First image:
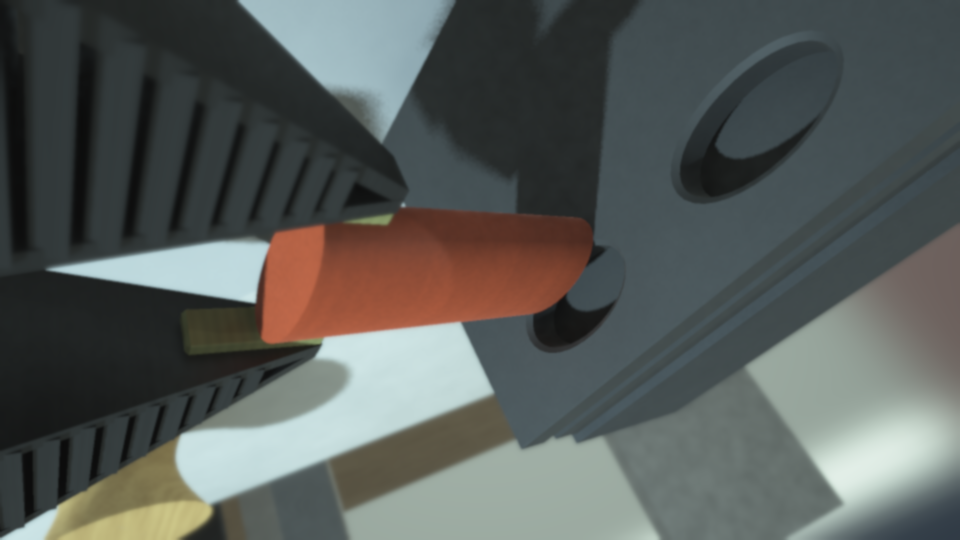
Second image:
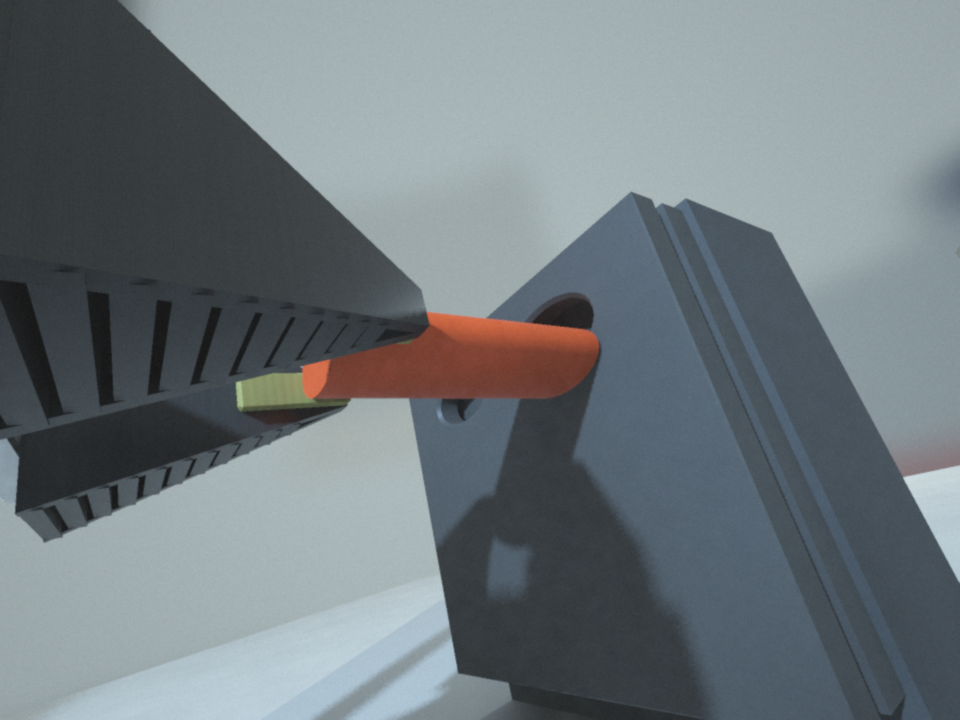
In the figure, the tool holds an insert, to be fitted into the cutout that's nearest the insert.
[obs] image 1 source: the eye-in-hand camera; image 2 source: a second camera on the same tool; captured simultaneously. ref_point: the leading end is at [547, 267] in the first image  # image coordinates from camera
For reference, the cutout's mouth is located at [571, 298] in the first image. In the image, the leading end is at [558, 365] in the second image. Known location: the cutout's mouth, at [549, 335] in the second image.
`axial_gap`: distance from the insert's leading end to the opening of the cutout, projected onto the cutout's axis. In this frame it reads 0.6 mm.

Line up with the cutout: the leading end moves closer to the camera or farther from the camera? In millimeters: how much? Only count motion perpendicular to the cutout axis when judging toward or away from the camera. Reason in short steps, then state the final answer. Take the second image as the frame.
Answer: The second image: leading end at [558, 365], cutout at [549, 335]
The first image: leading end at [547, 267], cutout at [571, 298]
Let g be the gap along the axis, d the offset away from the second image's camera, and s the offset downward in the second image
s ≈ 6.8 mm
In the second image it looks -2.6 mm out along the axis: 0.72 g + 0.69 d - 0.03 s = -2.6
In the first image it looks 4.1 mm out along the axis: 0.65 g - 0.75 d + 0.09 s = 4.1
Solving: g = 0.6 mm, d = -4.1 mm
Answer: Farther, 4.1 mm
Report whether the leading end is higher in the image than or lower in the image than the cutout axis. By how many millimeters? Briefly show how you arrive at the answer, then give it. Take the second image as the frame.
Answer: Leading end at [558, 365], cutout at [549, 335]
Gap along the axis ≈ 0.6 mm
Pushed straight in, it lands at [560, 365]
Its miss has a component of 29.2 px down in the image
Scale that way ≈ 4.33 px/mm
Offset = 29.2 / 4.33 = 6.7 mm
Answer: Lower, 6.7 mm
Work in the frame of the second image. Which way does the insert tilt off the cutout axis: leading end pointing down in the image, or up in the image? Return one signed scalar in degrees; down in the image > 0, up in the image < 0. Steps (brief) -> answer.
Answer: Leading end at [558, 365]
30 mm back along its center line: [442, 359]
If it were straight, that would be at [445, 363]
The difference has a component of 3.4 px up in the image
At about 5.24 px/mm, that's 3.4 / 5.24 = 0.6 mm
Its rear end leans asin(0.6 / 30) = 1° that way, so its leading end points down in the image
Answer: 1
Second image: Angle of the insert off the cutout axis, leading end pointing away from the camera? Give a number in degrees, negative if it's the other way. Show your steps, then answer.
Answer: Leading end at [558, 365]
30 mm back along its center line: [442, 359]
If it were straight, that would be at [445, 363]
The difference has a component of 3.7 px farther from the camera
At about 2.71 px/mm, that's 3.7 / 2.71 = 1.4 mm
Its rear end leans asin(1.4 / 30) = 3° that way, so its leading end points closer to the camera
Answer: -3
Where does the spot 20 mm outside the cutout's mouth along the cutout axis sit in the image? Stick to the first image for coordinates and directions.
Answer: [491, 303]
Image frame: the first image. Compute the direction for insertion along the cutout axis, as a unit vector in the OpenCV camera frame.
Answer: [0.77, -0.01, 0.64]
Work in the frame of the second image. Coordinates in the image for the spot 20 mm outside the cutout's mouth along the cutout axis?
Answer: [480, 330]
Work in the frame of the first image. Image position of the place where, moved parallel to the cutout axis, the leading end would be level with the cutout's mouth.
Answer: [550, 267]
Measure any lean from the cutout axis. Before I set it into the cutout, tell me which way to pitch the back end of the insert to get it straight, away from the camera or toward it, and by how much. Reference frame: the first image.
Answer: Away from the camera by 3°
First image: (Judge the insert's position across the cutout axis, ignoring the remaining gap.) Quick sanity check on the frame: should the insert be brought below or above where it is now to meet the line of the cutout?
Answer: Below
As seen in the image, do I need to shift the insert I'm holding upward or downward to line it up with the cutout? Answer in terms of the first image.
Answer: downward
